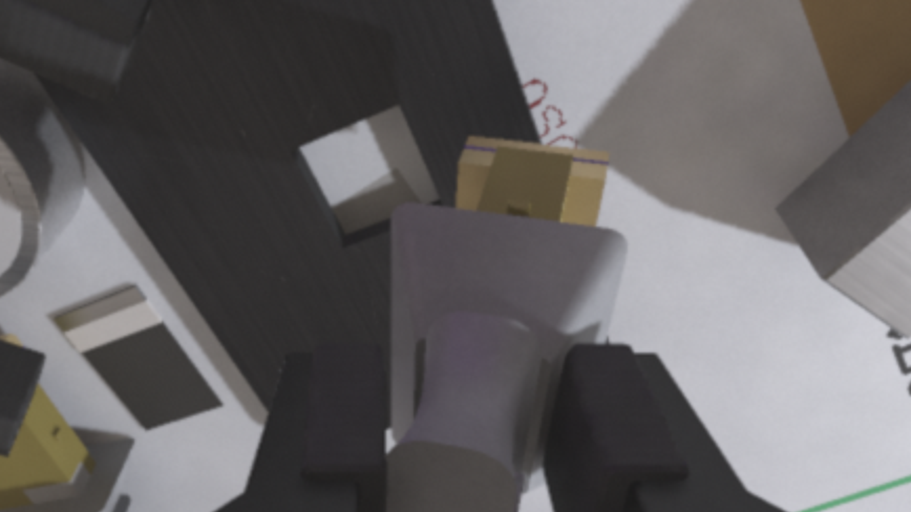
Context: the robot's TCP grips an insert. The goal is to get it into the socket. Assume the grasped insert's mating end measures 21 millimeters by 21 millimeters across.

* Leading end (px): (530, 201)
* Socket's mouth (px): (369, 181)
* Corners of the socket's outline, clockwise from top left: (290, 151), (398, 105), (444, 210), (342, 248)
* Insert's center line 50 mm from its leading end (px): (475, 421)
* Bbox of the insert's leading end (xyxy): [465, 136, 605, 261]
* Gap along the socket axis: 18.1 mm
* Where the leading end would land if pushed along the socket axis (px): (524, 155)
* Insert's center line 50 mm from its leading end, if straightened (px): (559, 401)
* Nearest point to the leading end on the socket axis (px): (359, 228)
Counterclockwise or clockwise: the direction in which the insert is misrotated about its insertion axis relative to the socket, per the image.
clockwise
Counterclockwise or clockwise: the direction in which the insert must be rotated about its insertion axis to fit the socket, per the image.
counterclockwise
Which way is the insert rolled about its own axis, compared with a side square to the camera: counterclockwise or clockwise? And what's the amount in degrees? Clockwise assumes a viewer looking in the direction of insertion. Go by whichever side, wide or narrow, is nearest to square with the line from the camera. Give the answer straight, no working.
Counterclockwise, 6°
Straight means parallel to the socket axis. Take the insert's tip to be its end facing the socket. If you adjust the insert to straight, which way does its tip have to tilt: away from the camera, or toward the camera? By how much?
Away from the camera, 5 degrees
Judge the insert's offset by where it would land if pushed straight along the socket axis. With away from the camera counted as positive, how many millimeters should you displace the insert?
5.5 mm
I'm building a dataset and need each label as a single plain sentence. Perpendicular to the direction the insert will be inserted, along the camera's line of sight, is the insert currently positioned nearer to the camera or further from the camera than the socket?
It is positioned nearer to the camera.
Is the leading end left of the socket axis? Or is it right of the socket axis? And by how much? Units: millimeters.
Right, 27.8 mm
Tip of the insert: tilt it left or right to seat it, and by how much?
Left by 11°
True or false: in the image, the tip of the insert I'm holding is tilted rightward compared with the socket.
True
